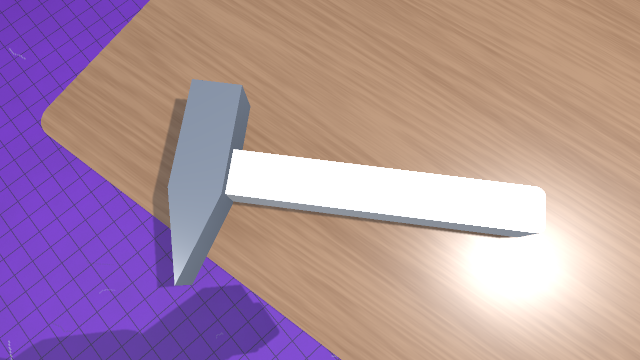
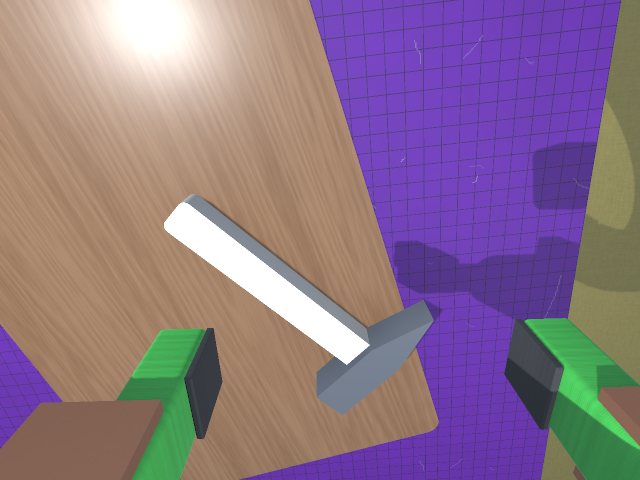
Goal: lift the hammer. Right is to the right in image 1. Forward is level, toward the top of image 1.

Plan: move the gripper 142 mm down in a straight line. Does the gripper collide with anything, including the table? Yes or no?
No
